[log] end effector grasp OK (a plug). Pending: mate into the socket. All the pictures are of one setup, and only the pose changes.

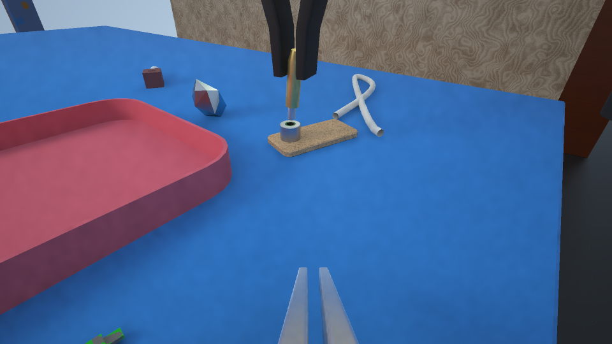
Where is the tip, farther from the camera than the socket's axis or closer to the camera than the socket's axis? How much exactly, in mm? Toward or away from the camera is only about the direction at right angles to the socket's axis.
closer, 1.9 mm
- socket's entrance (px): (290, 123)
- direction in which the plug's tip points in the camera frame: [-0.09, 0.79, 0.60]

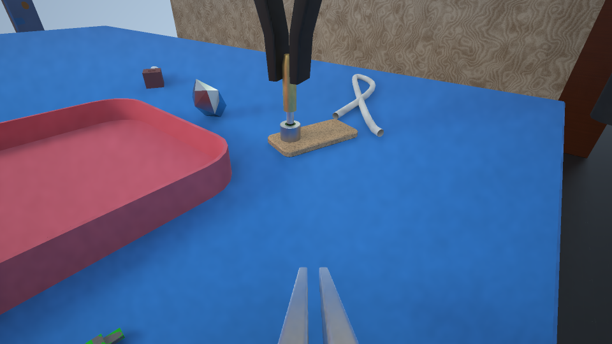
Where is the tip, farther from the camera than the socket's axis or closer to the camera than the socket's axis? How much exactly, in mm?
0.0 mm
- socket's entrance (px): (290, 123)
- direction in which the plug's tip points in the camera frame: [-0.01, 0.85, 0.53]

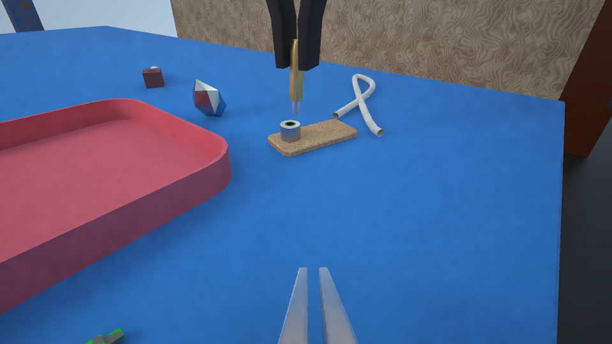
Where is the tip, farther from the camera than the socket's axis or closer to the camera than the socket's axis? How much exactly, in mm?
closer, 4.9 mm
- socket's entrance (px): (290, 123)
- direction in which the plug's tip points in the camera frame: [-0.04, 0.84, 0.55]
